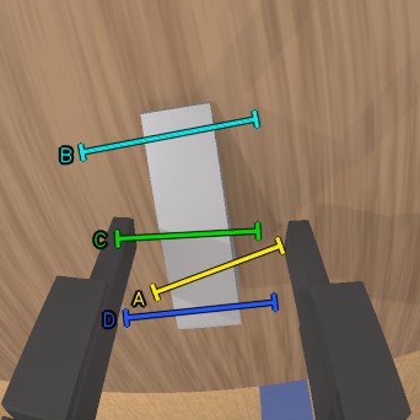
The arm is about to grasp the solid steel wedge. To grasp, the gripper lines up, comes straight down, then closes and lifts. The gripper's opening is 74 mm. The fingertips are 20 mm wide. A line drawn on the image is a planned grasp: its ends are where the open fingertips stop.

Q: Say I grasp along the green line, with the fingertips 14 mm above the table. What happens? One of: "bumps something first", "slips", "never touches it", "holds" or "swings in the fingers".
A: holds
